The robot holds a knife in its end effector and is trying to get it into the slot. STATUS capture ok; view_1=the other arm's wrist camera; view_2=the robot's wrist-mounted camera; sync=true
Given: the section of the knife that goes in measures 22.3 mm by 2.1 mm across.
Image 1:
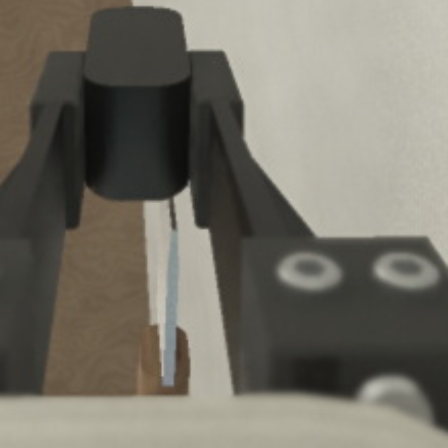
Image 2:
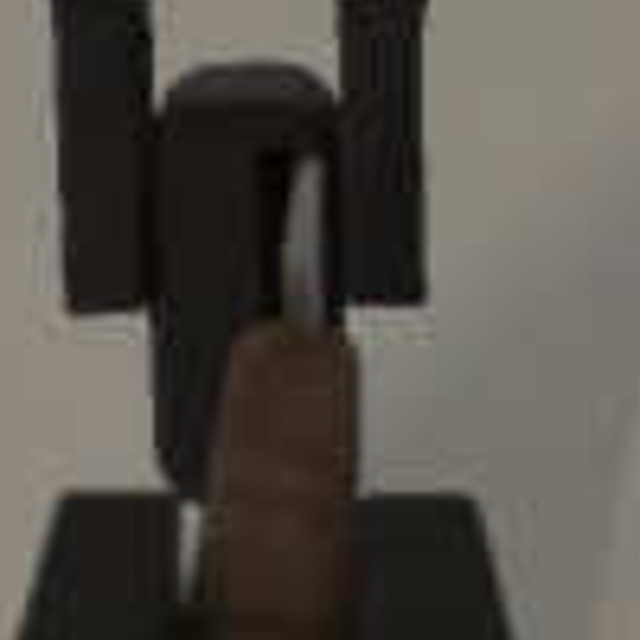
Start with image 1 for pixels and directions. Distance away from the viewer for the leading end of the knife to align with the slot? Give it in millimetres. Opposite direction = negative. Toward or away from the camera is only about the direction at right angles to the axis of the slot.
1.2
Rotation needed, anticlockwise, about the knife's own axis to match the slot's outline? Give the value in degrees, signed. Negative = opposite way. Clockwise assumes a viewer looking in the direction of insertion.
1.6
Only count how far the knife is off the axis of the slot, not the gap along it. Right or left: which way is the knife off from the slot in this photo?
It's off to the right.
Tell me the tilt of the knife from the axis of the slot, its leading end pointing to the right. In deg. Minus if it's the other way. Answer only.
1.4
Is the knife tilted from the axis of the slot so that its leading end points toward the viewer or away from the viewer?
Toward
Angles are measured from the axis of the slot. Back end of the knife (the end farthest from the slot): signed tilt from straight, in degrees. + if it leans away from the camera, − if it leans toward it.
2.4°
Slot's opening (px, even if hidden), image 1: [154, 158]
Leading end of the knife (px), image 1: [170, 194]
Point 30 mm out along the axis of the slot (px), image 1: [153, 294]
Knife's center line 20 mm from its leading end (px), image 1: [167, 282]
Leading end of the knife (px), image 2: [311, 277]
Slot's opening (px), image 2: [279, 273]
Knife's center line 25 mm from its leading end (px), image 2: [301, 364]
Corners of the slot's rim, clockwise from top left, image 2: [256, 148], [294, 146], [302, 396], [265, 397]
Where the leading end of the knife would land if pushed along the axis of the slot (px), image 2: [312, 259]
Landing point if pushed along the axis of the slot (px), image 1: [170, 161]
